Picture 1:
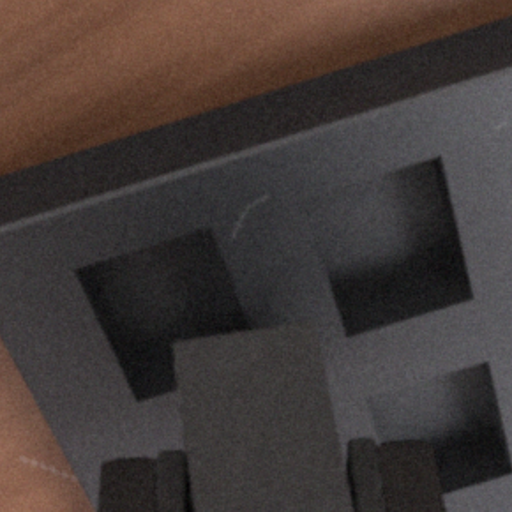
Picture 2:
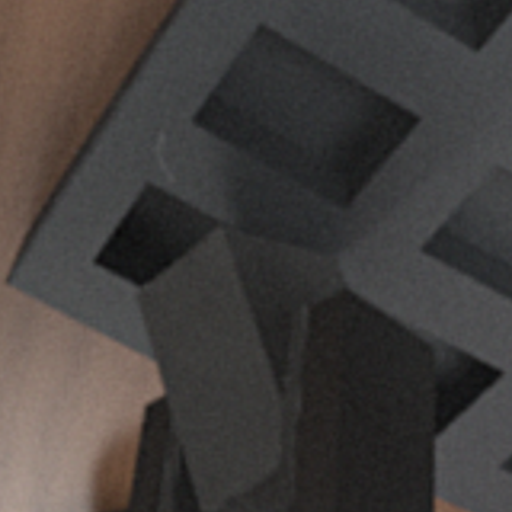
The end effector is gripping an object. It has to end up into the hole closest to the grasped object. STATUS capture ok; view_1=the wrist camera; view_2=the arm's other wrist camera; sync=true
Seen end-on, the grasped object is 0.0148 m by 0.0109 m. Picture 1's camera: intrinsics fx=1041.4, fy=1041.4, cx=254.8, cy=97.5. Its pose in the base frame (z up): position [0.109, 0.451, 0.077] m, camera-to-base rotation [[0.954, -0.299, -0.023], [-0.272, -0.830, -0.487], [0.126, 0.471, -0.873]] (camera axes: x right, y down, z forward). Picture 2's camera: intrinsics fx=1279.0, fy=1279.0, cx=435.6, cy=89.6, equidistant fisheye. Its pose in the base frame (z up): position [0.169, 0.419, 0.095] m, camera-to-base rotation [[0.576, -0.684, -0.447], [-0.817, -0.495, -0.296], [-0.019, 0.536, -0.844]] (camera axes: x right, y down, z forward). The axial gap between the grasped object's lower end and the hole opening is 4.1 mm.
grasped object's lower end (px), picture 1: [241, 357]
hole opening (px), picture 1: [172, 318]
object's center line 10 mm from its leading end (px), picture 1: [262, 485]
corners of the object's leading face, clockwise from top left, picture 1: [172, 341], [314, 319], [299, 372], [177, 391]
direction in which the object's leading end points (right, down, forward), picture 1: [-0.17, -0.86, 0.49]
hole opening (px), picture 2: [193, 263]
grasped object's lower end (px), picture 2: [237, 274]
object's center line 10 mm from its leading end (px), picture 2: [273, 375]
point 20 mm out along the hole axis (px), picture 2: [152, 426]
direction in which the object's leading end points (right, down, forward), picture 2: [-0.36, -0.77, 0.53]
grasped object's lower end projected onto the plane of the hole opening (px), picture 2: [244, 244]
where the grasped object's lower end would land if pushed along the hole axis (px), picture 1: [235, 324]
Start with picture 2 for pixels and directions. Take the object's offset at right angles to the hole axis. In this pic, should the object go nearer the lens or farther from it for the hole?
Farther
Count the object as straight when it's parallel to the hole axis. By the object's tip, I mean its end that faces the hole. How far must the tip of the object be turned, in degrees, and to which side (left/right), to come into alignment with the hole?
27.6 degrees, right
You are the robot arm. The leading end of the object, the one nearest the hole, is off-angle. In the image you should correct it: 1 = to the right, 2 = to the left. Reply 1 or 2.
1
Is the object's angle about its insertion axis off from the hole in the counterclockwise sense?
No.
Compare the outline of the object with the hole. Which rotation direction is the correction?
Counterclockwise
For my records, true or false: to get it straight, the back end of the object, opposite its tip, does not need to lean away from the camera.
True
